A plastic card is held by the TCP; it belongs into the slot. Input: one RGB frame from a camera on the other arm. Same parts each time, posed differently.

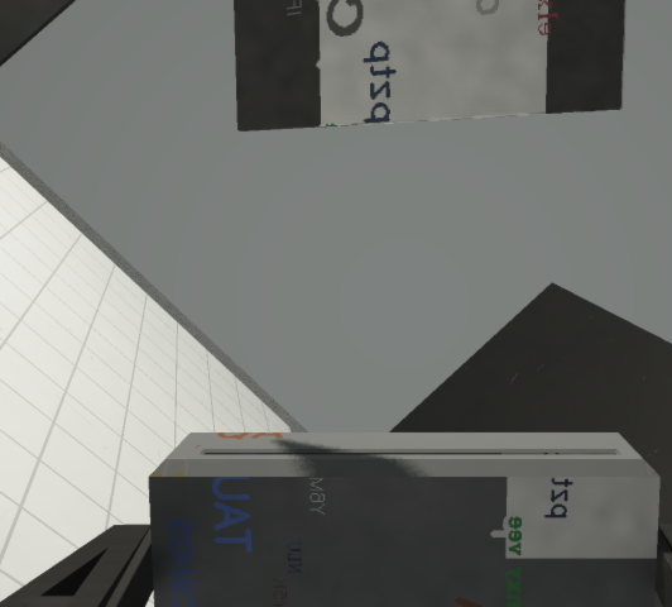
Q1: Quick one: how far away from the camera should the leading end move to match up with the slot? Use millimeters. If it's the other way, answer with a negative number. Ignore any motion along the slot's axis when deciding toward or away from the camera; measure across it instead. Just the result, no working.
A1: -3
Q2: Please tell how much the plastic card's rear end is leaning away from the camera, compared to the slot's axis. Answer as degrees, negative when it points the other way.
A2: 0

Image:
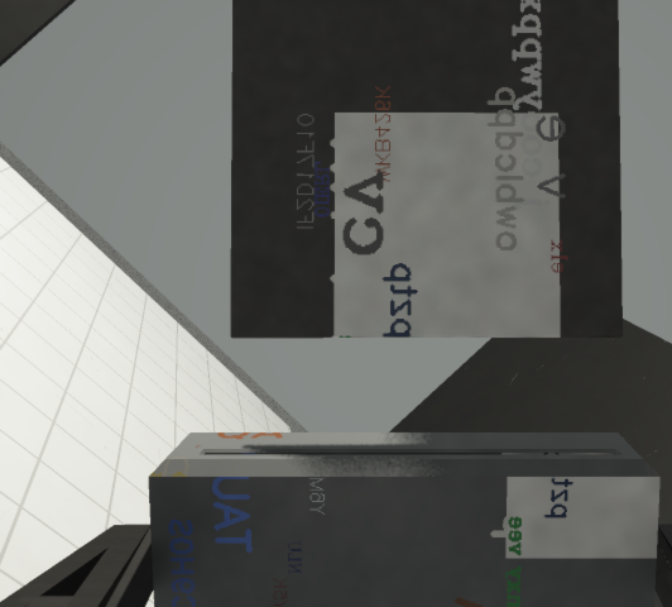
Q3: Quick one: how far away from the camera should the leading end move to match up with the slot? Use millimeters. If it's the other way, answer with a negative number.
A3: -6
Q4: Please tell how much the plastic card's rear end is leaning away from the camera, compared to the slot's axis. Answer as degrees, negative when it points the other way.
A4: 10

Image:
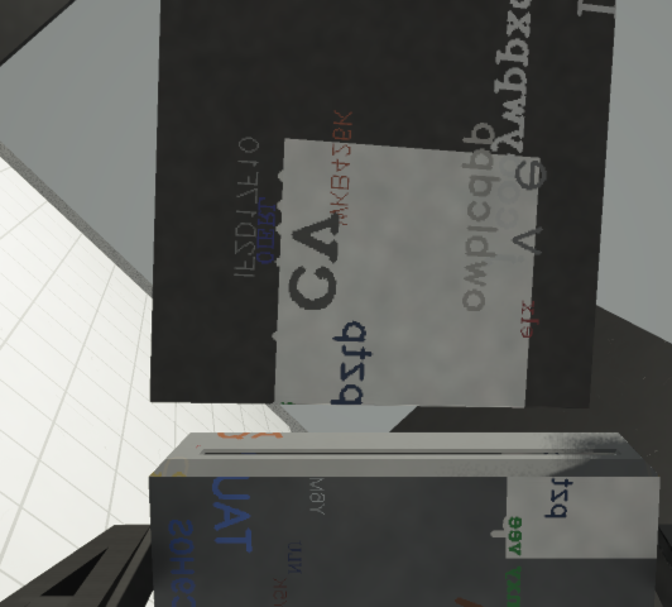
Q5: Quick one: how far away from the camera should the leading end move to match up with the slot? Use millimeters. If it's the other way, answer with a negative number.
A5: 6
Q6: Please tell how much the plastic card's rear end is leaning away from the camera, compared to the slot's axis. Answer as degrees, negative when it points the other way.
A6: 4

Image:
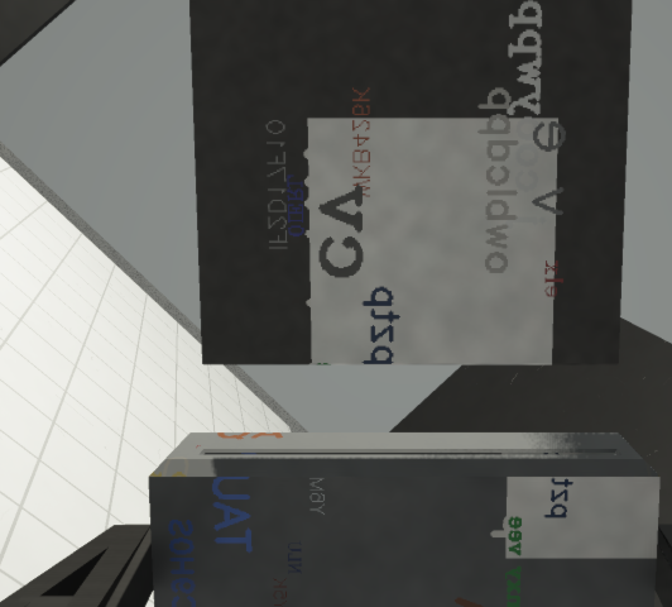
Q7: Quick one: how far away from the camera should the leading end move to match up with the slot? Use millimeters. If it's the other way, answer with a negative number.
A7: 0
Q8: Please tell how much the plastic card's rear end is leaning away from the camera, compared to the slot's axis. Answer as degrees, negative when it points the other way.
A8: 0

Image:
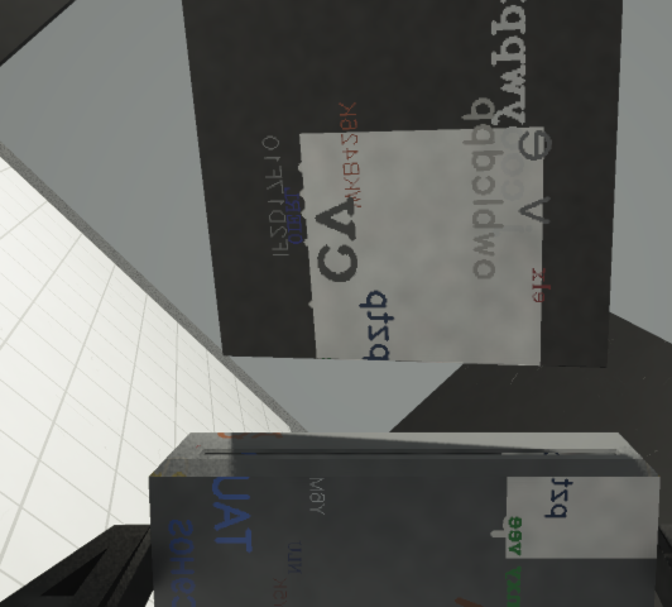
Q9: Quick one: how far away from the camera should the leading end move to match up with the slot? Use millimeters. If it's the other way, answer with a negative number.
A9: -6
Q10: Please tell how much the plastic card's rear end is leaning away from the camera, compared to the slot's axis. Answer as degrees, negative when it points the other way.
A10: -9
